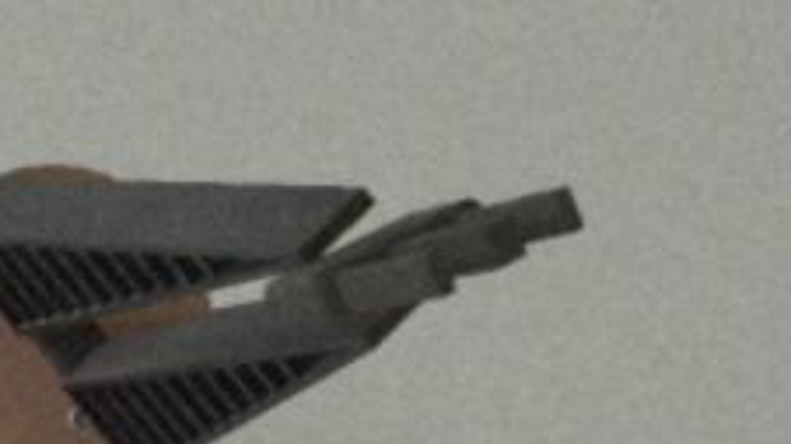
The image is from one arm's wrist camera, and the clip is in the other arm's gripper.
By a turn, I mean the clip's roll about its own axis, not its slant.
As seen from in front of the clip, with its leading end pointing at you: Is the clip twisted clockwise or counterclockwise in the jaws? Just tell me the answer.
clockwise
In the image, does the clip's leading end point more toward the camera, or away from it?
toward
